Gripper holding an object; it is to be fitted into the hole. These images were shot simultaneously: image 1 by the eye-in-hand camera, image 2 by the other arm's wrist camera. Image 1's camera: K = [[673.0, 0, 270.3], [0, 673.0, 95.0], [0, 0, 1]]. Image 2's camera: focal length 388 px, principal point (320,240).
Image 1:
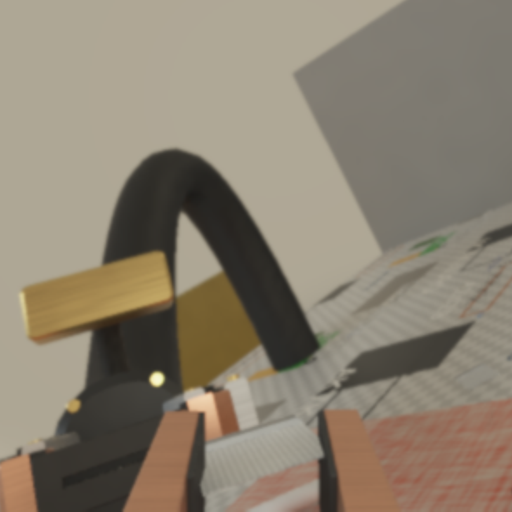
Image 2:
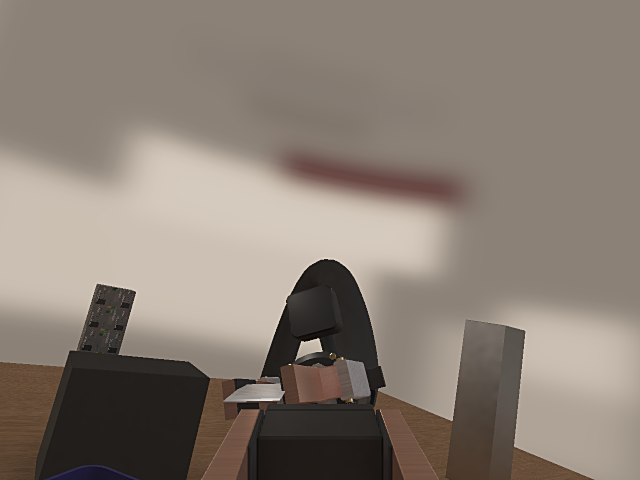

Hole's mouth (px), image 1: (116,464)
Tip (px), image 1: (243,431)
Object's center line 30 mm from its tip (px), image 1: (264,463)
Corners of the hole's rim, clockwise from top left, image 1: (62,478), (166,442), (168,451), (63,487)
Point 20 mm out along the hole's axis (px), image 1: (112,469)
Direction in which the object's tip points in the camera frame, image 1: [-0.17, 0.27, 0.95]
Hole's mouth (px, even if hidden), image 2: (320,424)
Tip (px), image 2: (250,401)
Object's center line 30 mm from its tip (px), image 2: (263,387)
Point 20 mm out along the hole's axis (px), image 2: (320,401)
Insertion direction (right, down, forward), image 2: [0.00, 0.00, -1.00]
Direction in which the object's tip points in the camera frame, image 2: [-0.04, -0.16, -0.99]
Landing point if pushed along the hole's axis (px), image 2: (239,427)
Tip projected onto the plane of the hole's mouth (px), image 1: (231,430)
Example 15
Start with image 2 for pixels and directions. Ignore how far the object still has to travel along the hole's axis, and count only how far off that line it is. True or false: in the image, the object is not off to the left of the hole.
False
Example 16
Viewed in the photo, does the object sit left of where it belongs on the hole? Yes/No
Yes
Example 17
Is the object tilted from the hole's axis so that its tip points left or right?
Left
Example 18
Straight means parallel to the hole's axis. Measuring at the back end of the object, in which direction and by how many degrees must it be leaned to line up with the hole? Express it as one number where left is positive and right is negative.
+4°
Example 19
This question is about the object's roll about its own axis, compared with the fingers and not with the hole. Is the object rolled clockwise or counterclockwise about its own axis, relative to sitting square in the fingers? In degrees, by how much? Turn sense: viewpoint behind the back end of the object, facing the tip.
Counterclockwise, 14 deg
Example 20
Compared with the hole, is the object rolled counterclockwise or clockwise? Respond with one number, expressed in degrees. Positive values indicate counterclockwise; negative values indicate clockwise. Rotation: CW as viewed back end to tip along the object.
-2
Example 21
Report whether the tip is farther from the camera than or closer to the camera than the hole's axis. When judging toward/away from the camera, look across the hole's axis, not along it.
Farther
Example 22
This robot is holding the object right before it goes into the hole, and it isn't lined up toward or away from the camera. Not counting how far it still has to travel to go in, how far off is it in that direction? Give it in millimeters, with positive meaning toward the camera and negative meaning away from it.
-7 mm
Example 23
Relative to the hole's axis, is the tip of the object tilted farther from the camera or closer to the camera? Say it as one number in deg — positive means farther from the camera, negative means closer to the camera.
-9
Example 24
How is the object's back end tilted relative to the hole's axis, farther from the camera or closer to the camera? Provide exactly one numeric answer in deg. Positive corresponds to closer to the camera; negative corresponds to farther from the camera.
-9
